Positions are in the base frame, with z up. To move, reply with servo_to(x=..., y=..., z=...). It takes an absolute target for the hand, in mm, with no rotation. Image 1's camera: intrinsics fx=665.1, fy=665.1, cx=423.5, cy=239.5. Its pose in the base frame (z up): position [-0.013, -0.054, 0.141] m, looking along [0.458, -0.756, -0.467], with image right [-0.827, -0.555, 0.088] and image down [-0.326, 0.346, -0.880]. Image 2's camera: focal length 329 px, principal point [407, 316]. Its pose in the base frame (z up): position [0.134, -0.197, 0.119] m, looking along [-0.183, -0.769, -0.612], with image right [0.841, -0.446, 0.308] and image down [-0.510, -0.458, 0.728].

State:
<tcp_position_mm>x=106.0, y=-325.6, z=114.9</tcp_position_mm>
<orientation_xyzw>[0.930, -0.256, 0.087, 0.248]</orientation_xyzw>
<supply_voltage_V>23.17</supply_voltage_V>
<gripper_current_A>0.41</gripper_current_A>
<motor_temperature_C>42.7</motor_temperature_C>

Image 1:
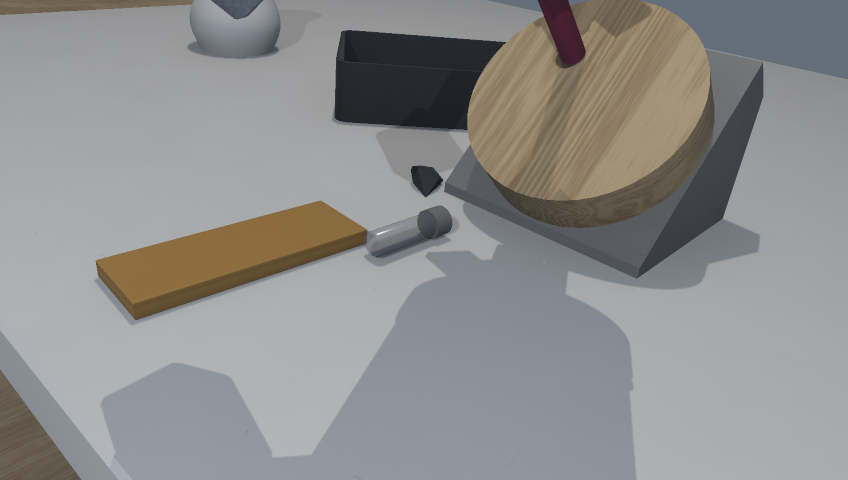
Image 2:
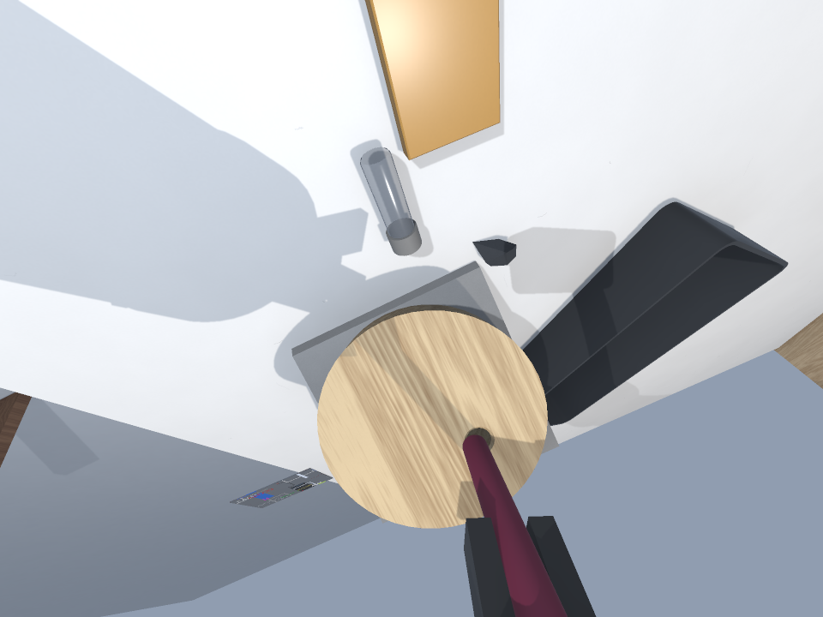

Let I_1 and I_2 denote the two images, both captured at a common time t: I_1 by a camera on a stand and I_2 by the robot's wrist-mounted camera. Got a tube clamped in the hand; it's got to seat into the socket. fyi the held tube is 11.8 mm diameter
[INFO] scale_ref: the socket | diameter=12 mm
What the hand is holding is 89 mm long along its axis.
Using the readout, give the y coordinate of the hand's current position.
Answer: -325.6 mm

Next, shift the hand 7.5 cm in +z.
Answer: servo_to(x=106.0, y=-325.6, z=189.9)

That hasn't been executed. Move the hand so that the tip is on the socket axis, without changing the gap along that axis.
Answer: servo_to(x=109.2, y=-325.6, z=114.3)
